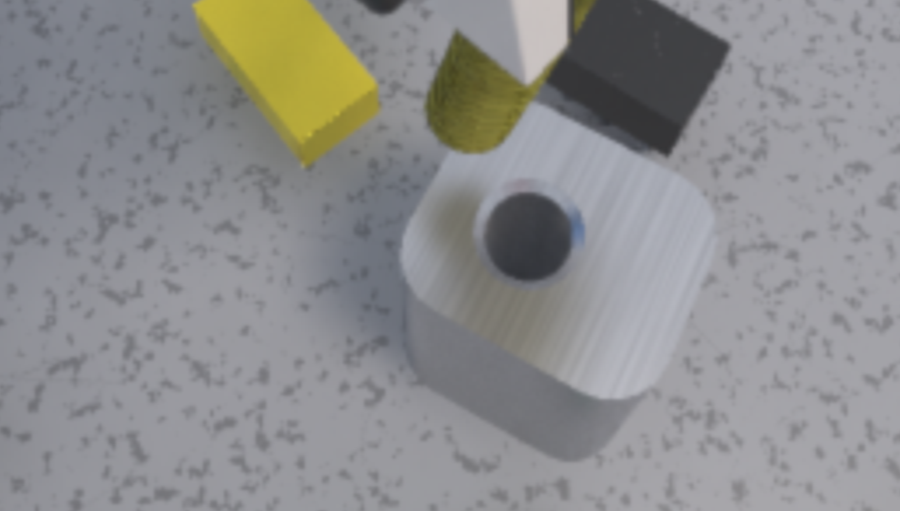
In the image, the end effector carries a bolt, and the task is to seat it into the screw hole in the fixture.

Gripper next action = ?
Tilt the bolt's top 9 degrees left, pivoting on its tip. Shift the bolt 13.7 mm right and 9.5 mm towards the camera. Then push it straight in.
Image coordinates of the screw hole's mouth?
[529, 232]
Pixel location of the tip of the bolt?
[470, 111]
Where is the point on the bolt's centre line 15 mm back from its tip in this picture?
[488, 76]
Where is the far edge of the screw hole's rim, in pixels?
[535, 189]
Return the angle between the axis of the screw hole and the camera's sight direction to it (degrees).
17 degrees
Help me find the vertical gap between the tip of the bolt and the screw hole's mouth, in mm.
29.6 mm
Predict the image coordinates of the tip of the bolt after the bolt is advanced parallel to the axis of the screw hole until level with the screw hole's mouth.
[464, 170]
